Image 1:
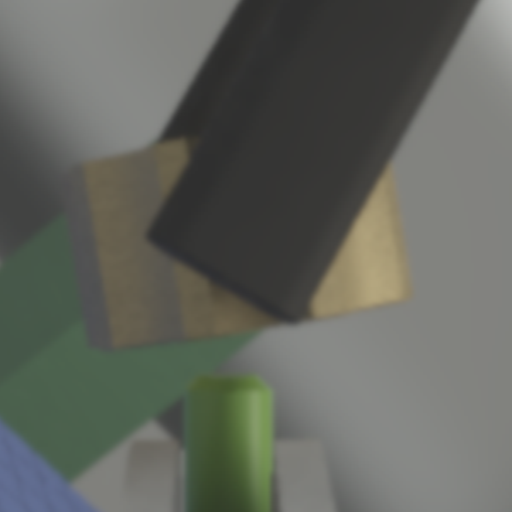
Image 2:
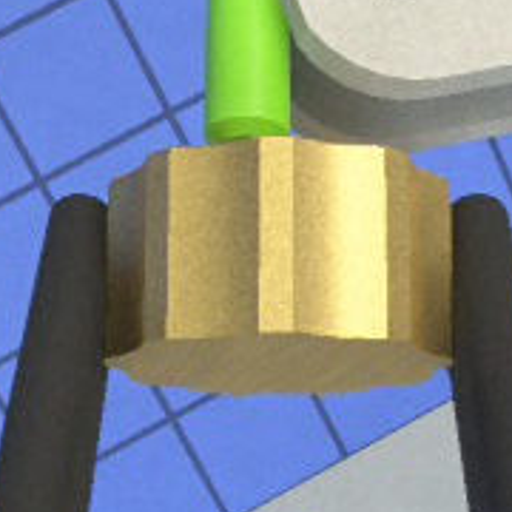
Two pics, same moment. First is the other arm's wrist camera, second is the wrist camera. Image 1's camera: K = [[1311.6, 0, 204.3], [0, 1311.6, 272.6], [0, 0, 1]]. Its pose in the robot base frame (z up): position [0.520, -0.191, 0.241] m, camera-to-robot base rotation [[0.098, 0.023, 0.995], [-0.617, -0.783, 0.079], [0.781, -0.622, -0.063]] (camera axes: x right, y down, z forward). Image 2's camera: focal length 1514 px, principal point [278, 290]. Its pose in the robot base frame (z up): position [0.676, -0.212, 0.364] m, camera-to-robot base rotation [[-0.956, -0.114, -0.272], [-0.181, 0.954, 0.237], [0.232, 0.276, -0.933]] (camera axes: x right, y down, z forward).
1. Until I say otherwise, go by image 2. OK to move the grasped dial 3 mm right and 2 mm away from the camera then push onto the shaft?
Not yet. That move goes the wrong way. Swing the grasped dial's tail end 9.7° towards the camera, pivoting on its leading end. Move the grasped dial 3 mm left and 2 mm away from the camera. Then push it straight on.
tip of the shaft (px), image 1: [227, 375]
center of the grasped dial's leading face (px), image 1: [252, 322]
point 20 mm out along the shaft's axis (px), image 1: [227, 161]
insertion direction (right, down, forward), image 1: [0.00, 1.00, -0.02]
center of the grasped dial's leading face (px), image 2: [278, 189]
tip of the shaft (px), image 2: [246, 149]
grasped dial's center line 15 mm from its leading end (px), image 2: [278, 353]
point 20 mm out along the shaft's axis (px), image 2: [245, 353]
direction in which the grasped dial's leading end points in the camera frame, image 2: [0.00, -0.97, 0.23]
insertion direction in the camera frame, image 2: [0.00, -0.92, 0.39]
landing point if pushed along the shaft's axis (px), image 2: [278, 141]
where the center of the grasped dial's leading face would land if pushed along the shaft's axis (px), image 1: [252, 376]
